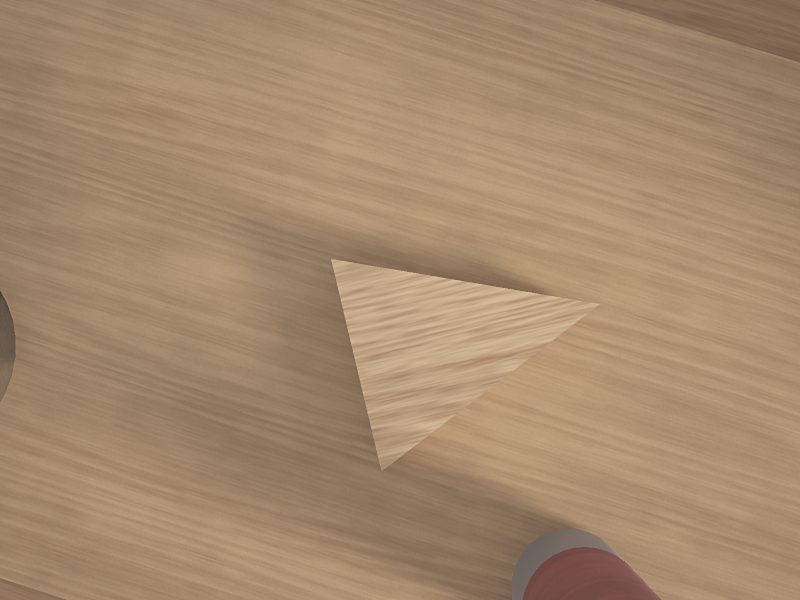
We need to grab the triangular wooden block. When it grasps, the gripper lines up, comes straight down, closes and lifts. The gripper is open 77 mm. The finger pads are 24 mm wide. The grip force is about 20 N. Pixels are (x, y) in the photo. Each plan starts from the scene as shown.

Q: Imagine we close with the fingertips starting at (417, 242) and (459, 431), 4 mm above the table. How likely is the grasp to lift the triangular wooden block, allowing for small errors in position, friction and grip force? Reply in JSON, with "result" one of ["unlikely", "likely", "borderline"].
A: {"result": "likely"}

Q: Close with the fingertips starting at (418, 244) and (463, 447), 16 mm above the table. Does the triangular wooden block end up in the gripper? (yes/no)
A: yes

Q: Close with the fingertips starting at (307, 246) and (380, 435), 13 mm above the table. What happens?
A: A finger hits the triangular wooden block on the way in.
